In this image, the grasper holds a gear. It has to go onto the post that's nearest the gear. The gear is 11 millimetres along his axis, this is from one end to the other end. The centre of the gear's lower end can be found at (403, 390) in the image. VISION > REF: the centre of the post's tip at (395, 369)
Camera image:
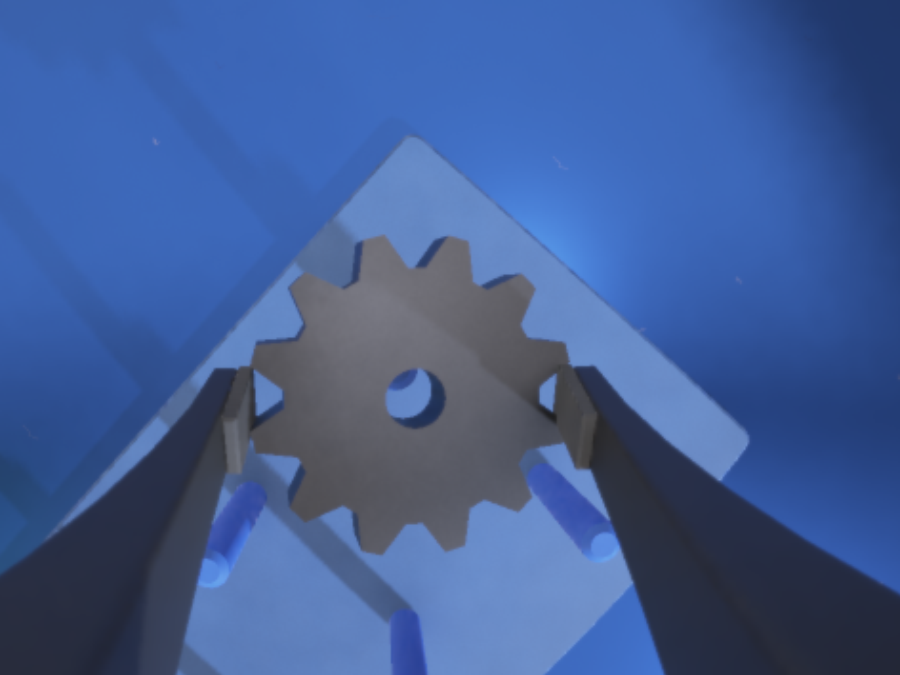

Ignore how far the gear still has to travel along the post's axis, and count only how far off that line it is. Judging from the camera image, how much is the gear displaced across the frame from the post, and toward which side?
1.1 mm toward the right

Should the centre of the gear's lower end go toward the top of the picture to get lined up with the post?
Yes

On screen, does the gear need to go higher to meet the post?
Yes

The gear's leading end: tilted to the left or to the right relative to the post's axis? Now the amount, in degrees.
Left, 8°

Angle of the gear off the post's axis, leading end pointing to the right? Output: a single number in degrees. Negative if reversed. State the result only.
-8
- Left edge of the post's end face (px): (381, 369)
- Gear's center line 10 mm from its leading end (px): (415, 398)
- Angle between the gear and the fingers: 22°
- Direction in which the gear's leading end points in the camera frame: [-0.14, 0.12, 0.98]

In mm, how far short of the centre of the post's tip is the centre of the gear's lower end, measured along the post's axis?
Unclear when looking along the axis: probably 6 to 21 mm. A look from the side would help.
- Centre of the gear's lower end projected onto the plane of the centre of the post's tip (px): (401, 382)
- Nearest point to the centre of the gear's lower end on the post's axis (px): (397, 376)
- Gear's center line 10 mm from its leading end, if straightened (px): (406, 398)
